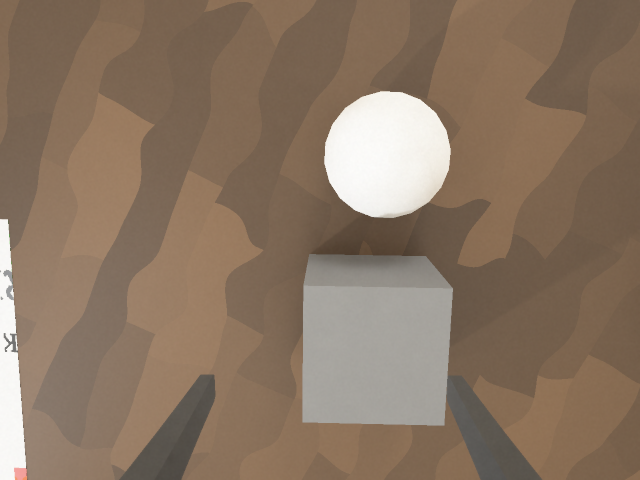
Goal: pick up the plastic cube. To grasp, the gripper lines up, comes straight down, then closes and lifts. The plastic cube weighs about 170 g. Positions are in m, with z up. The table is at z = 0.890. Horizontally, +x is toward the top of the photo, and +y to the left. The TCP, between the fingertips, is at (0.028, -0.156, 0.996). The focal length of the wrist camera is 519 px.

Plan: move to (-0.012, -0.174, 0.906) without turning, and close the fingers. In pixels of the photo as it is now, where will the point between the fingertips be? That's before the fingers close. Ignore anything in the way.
(366, 377)

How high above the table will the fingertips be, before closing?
0.016 m

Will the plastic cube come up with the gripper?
Yes.

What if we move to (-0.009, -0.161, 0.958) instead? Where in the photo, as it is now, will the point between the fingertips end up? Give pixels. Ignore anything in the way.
(341, 430)

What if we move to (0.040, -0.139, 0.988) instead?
(275, 337)

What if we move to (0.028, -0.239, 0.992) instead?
(599, 383)

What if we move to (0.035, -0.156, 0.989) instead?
(330, 357)

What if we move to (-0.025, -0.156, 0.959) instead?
(329, 468)

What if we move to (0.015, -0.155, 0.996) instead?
(325, 424)

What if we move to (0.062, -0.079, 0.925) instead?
(149, 233)
